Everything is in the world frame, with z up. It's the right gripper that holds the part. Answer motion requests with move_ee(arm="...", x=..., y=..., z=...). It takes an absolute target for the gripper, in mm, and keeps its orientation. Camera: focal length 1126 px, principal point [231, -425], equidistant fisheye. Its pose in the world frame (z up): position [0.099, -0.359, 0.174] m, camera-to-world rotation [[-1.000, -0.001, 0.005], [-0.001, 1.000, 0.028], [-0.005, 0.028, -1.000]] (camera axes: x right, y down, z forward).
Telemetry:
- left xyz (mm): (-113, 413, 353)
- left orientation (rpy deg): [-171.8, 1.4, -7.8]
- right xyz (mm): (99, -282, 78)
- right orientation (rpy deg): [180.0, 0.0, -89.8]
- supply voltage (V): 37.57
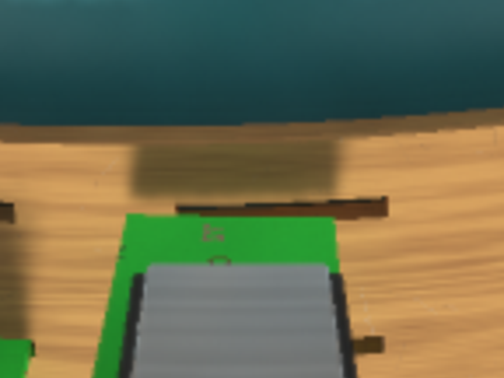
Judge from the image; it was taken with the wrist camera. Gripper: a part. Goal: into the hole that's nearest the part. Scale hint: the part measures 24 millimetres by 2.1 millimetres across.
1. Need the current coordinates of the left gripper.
(-113, 413, 353)
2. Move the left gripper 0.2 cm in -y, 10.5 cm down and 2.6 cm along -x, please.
move_ee(arm="left", x=-139, y=411, z=248)
